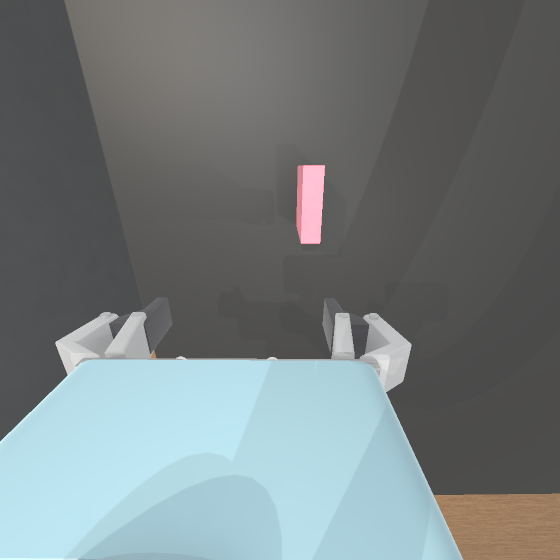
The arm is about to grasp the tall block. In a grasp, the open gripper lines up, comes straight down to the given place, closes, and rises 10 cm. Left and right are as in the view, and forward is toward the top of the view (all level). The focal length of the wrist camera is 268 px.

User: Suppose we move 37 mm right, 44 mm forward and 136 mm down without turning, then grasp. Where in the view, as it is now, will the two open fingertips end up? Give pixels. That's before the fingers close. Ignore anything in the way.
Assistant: [252, 203] and [343, 204]

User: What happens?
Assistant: It's held firmly, and lifts cleanly.

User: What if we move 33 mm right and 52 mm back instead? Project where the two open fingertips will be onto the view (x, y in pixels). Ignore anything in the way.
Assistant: [232, 380] and [368, 380]

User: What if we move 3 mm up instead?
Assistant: [168, 313] and [324, 314]

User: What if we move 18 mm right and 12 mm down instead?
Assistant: [205, 301] and [348, 302]

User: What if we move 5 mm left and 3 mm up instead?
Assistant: [159, 313] and [314, 314]

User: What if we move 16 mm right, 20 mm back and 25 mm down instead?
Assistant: [211, 318] and [339, 318]

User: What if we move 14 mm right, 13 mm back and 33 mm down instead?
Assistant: [210, 304] and [335, 305]

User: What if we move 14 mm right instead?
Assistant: [194, 311] and [347, 311]

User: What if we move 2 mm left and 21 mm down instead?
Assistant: [179, 295] and [316, 296]
